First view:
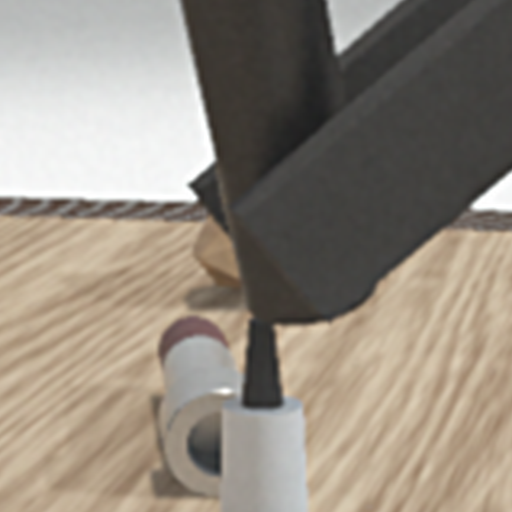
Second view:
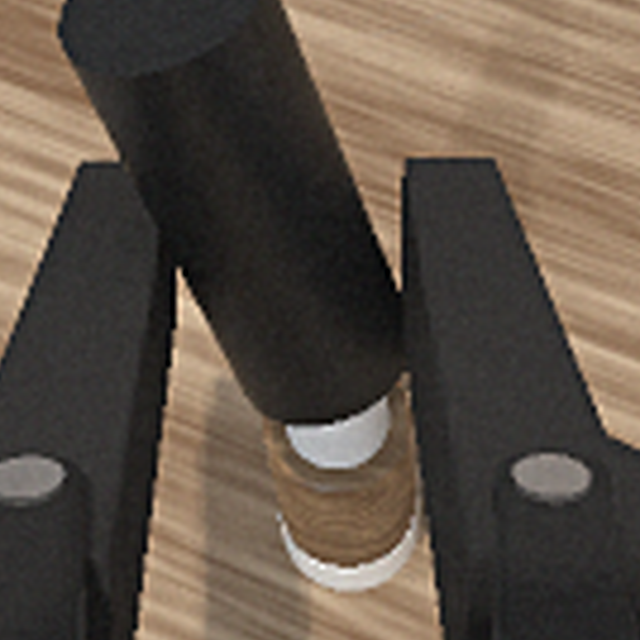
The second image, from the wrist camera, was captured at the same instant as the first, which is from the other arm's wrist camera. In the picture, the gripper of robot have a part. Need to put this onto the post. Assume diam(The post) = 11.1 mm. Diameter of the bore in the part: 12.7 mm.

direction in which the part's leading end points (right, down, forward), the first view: [0.22, 0.87, 0.44]
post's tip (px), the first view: (261,319)
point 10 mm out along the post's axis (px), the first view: (260,240)
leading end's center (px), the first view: (311,293)
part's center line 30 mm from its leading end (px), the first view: (267,72)

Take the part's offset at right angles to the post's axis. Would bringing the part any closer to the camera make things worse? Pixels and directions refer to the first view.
No

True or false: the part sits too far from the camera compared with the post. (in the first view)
True
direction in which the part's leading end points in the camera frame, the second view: [0.29, 0.70, 0.65]
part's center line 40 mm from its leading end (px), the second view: (180,40)

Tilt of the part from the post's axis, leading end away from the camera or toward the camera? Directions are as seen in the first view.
away

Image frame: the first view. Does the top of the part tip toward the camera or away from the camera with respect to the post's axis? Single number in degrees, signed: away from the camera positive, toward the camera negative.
-16

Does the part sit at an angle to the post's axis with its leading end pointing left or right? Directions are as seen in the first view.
right

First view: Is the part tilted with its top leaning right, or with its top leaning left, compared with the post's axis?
left

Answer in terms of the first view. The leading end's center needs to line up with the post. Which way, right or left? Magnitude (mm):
left, 6.2 mm

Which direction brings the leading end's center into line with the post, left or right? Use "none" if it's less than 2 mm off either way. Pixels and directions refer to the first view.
left
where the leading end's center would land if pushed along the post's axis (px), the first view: (311,315)
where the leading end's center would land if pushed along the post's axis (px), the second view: (327,366)
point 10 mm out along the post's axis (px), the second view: (316,253)
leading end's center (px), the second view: (326,353)
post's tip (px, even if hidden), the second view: (322,304)

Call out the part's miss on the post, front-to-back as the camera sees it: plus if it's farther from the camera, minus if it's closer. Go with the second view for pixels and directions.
-6.5 mm

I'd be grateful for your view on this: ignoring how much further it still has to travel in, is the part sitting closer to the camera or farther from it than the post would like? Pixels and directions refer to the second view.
closer

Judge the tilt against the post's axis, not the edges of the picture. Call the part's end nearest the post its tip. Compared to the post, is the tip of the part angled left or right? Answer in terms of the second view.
Right.
